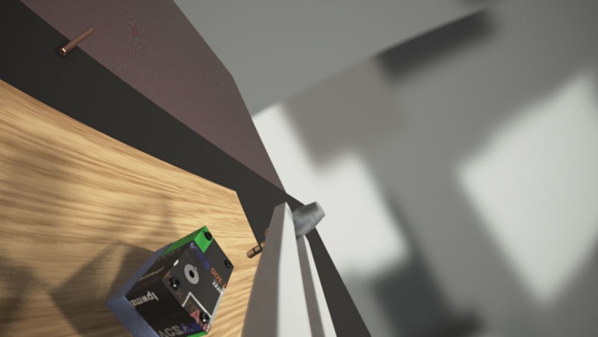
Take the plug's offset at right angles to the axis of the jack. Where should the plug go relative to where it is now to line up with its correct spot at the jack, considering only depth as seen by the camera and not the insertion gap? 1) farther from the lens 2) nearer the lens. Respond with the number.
2
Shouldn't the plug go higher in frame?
Yes
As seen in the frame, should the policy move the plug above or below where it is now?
Above
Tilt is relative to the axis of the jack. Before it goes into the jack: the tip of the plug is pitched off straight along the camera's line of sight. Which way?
Away from the lens
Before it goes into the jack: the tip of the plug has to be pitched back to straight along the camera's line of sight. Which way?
Toward the lens
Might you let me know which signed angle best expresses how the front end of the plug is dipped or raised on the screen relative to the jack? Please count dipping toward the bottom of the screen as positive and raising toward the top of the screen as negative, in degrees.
+6.0°
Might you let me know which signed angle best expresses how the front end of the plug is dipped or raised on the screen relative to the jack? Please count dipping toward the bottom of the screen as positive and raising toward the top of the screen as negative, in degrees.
+6.0°
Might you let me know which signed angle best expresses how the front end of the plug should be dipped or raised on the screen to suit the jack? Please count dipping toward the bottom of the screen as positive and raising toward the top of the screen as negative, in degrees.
-6.0°
